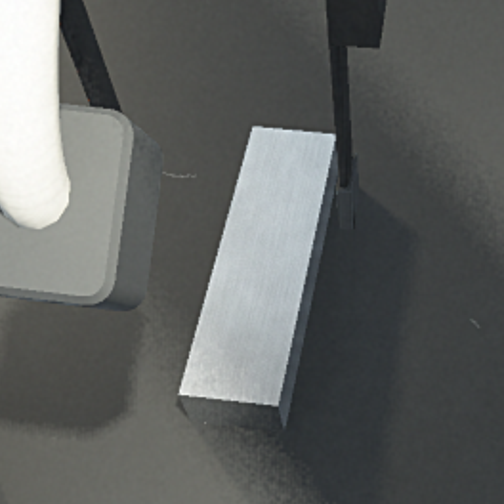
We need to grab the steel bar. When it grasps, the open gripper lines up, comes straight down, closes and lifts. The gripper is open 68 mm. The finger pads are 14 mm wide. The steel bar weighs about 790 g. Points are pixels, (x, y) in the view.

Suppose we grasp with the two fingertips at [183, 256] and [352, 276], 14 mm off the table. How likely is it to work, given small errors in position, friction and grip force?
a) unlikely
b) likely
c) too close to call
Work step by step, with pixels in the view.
Way in: clear.
The fingers overlap it by 8 mm from their tips.
Width at the pads: 35 mm
Once gripped, the pads press on it head-on.
Weight: about 790 g
Center of mass: [267, 269], 1 mm horizontally from the middle of where it's gripped
The pads can hold that.
Answer: b
